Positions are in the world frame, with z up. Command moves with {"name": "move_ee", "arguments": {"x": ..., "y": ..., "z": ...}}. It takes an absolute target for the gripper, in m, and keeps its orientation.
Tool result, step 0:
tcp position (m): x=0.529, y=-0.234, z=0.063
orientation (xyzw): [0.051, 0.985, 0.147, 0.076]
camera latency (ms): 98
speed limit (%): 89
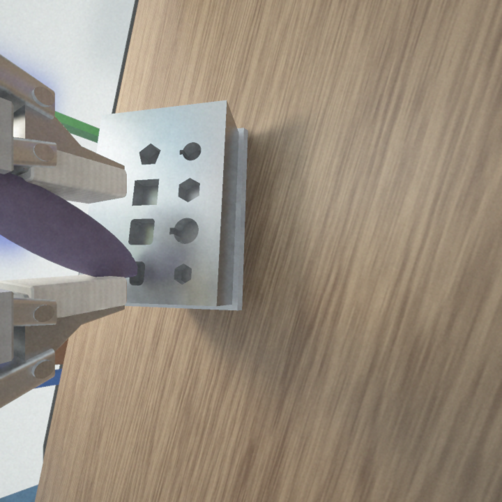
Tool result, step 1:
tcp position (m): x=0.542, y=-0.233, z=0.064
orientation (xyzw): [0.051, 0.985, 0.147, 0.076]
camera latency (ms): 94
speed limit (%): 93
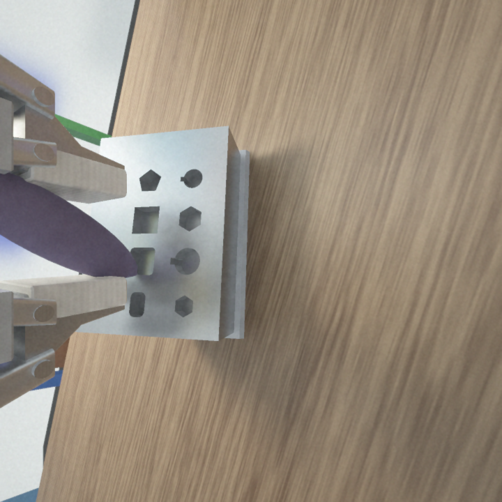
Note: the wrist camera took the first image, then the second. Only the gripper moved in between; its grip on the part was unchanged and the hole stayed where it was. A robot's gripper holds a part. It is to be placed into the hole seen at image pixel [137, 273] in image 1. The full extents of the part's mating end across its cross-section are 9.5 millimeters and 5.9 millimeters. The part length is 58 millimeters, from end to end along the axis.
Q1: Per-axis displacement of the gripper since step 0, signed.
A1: x=0.013, y=0.001, z=0.001
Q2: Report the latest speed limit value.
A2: 93%
